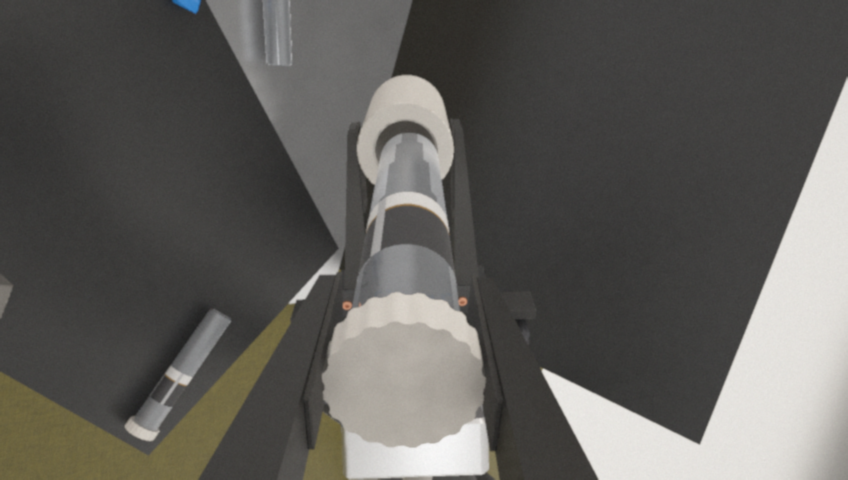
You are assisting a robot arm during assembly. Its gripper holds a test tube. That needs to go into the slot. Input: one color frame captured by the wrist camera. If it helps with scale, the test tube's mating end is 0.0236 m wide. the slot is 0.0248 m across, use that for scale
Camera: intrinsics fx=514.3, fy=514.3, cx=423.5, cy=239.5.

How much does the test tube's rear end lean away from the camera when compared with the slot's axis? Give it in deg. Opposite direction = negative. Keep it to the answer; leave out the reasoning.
0
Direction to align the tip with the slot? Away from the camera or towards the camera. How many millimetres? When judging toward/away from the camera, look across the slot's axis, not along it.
3.4 mm towards
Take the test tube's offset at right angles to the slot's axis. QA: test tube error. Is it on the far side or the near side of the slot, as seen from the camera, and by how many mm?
Far side, 3.4 mm
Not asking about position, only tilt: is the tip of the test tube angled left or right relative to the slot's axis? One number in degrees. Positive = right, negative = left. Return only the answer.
0
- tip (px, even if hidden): (409, 160)
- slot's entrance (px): (405, 151)
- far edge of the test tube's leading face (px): (408, 185)
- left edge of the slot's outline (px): (374, 150)
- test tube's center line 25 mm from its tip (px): (408, 181)
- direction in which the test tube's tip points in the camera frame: [-0.02, -0.45, 0.89]
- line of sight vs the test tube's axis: 18 deg
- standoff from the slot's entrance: 1.4 mm
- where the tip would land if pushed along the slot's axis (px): (409, 159)
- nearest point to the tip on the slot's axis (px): (405, 152)
